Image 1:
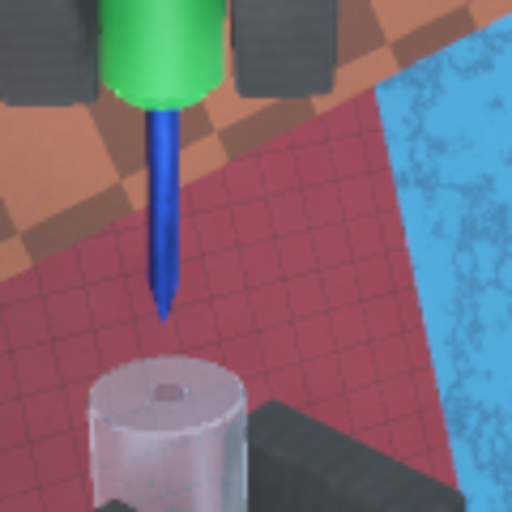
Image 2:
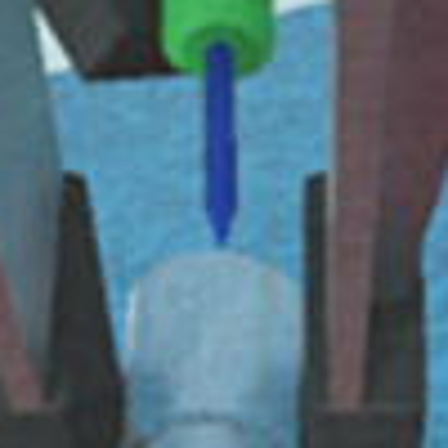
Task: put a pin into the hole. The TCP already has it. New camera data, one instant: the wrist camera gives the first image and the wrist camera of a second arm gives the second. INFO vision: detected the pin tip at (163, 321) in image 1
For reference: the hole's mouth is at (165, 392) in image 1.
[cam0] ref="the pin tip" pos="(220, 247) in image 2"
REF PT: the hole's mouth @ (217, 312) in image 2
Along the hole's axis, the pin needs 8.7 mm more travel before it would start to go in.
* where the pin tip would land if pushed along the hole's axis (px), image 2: (218, 311)
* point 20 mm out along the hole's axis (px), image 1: (157, 224)
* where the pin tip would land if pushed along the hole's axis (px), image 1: (167, 392)
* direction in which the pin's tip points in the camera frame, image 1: [-0.01, 0.90, 0.44]
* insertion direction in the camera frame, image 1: [0.03, 0.93, 0.37]
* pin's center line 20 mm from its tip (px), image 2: (219, 99)
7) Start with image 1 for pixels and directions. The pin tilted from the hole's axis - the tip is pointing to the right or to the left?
left
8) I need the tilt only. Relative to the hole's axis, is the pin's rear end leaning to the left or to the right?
right
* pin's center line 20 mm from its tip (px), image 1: (162, 153)
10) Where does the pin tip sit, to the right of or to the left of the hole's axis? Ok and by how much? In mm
0.1 mm right
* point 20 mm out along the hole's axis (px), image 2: (223, 169)
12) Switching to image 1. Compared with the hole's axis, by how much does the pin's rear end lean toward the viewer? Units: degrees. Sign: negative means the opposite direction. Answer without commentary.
4.8
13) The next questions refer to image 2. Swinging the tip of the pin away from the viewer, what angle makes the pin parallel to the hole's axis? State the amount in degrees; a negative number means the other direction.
-4.8
